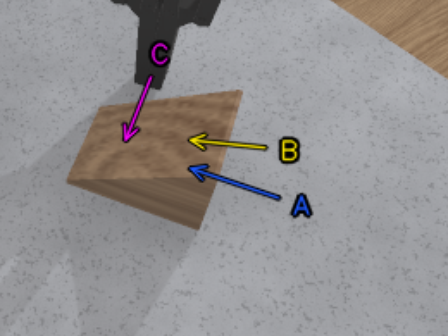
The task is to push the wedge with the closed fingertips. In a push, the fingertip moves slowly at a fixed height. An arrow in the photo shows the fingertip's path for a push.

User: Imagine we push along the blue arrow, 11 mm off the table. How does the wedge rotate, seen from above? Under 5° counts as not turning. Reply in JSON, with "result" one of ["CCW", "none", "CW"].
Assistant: {"result": "none"}
